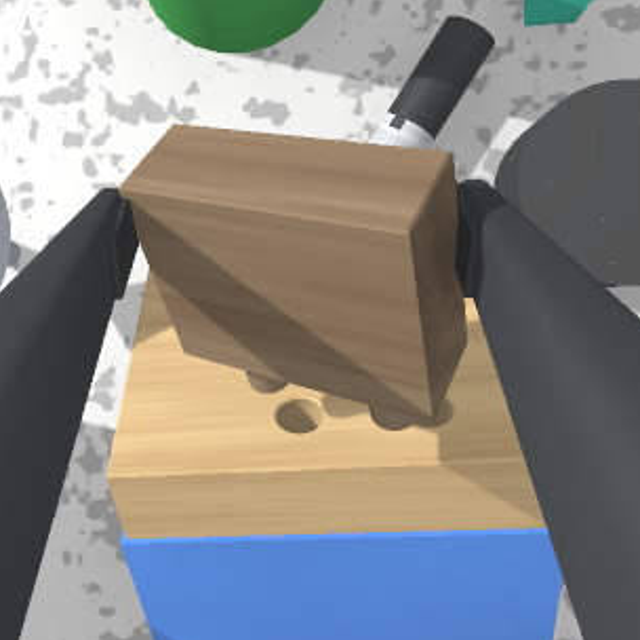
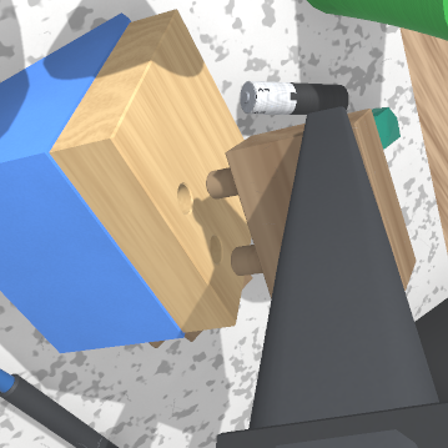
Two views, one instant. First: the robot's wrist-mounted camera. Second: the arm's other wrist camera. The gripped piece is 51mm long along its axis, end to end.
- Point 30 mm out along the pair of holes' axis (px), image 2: (291, 208)

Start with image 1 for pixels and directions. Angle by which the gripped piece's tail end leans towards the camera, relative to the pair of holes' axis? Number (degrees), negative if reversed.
6

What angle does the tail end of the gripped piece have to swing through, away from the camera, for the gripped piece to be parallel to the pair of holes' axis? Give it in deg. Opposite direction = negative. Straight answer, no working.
6
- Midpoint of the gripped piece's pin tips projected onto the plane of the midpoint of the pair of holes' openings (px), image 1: (334, 440)

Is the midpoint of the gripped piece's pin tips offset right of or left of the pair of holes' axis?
Left

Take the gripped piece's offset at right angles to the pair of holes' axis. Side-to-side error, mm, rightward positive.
-5.7 mm
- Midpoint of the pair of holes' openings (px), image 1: (363, 411)
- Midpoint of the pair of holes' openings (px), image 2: (201, 224)

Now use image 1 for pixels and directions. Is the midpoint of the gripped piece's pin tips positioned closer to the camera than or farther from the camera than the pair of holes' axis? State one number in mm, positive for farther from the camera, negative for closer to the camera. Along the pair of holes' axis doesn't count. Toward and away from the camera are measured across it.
-7.0

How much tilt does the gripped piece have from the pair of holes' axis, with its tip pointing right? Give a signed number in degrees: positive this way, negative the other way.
5

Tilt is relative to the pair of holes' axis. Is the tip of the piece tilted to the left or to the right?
The tip is tilted to the right.
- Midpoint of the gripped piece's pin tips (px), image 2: (224, 223)
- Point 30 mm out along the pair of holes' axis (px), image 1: (355, 288)
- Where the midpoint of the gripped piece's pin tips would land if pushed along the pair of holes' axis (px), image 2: (188, 230)
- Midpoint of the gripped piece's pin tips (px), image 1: (330, 394)
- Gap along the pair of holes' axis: 11.9 mm

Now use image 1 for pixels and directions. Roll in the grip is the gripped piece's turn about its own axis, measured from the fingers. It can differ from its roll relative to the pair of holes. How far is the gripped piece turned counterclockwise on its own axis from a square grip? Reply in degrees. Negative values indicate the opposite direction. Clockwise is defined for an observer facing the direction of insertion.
-26
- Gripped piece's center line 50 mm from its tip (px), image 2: (385, 196)
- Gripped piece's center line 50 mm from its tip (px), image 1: (274, 172)

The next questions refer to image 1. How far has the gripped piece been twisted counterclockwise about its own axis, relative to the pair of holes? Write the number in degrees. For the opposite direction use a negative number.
-27

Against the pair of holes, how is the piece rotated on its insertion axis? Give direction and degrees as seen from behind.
Clockwise 27°

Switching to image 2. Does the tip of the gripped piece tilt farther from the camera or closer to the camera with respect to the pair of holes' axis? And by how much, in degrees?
Farther, 8 degrees

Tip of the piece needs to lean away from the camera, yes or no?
No

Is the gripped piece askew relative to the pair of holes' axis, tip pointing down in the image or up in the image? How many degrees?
Up, 1 degree
